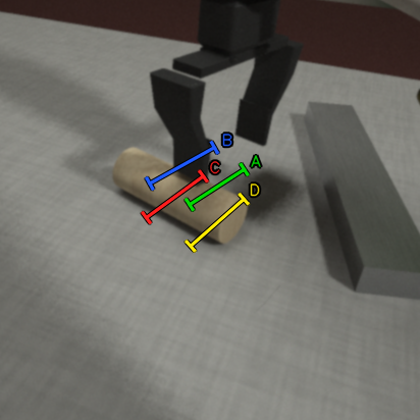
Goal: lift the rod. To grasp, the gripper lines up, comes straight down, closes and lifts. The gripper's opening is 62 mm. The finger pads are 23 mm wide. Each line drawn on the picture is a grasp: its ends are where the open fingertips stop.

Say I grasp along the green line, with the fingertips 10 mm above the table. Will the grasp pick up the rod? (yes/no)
no
